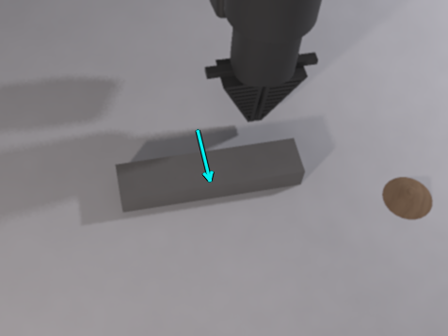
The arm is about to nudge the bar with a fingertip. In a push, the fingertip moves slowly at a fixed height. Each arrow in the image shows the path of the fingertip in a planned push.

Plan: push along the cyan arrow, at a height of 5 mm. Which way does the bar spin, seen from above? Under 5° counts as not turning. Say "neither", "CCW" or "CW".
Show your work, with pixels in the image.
The push goes from [197, 130] to [209, 180].
In the image, it goes mostly down.
The center of mass is at [209, 174].
The push's line passes through the center of mass.
Pushing down, through the center of mass, slides it with almost no turn.
Answer: neither
